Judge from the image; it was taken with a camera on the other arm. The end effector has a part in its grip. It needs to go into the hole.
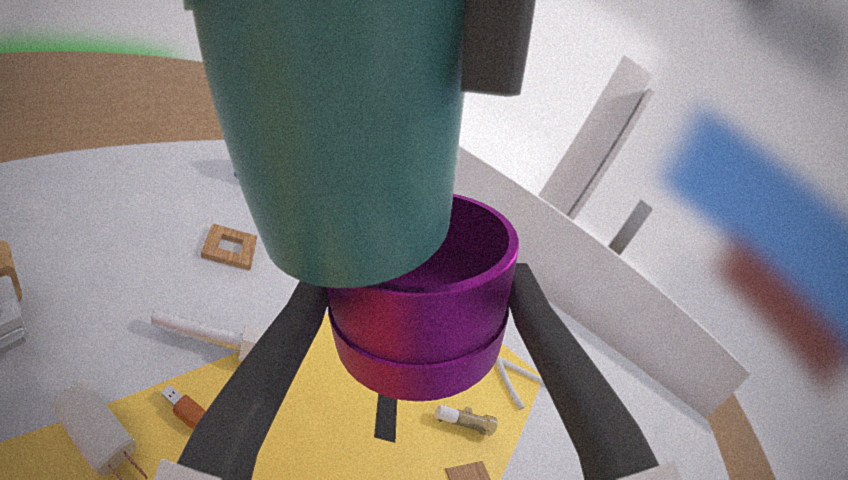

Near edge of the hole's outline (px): (430, 286)

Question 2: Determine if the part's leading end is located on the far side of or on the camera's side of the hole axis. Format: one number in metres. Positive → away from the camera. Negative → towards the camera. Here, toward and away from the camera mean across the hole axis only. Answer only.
-0.0059

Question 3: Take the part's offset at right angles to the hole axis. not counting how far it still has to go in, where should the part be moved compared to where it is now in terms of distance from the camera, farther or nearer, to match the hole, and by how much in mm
farther, 5.9 mm

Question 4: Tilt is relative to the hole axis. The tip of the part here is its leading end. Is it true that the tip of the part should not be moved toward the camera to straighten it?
No

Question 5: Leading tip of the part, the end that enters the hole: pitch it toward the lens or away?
Toward the lens
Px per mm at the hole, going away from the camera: 1.6
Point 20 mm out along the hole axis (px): (419, 168)
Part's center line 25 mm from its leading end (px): (344, 135)
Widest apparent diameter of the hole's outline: 180 px
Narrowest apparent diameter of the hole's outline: 93 px
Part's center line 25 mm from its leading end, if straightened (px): (348, 130)
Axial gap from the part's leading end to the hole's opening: 0.0084 m
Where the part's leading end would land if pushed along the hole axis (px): (357, 241)
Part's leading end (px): (354, 216)

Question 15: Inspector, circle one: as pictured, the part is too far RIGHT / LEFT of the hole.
Left

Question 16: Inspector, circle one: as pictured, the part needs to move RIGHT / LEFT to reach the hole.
Right
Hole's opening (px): (419, 228)
